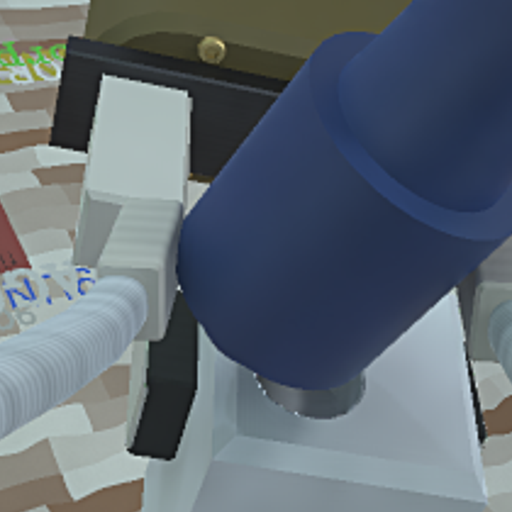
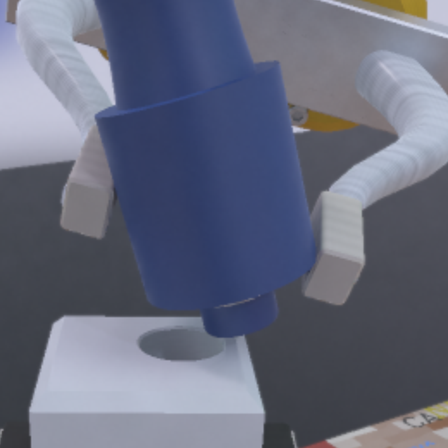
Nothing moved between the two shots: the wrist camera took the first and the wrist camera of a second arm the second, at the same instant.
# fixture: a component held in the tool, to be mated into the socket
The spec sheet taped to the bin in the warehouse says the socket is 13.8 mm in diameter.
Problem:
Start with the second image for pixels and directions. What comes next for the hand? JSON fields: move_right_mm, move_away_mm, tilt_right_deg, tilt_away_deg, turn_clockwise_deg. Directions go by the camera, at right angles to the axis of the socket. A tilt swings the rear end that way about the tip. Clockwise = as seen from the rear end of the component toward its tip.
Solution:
{"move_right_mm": -9.7, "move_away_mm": 0.6, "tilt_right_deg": 16, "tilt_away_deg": -1, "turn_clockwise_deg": 0}
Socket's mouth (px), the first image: [309, 370]
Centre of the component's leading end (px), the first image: [242, 326]
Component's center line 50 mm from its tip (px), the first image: [511, 36]
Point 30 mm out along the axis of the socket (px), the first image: [389, 196]
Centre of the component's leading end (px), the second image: [242, 322]
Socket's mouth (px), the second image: [181, 342]
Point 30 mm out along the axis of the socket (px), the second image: [186, 155]
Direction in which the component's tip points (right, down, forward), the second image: [0.27, 0.87, 0.41]
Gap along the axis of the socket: 4.2 mm
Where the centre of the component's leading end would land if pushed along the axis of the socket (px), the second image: [240, 346]
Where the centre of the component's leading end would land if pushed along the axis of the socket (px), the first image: [233, 348]
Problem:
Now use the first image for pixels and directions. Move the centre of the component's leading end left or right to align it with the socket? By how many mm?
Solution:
Right, 9.6 mm
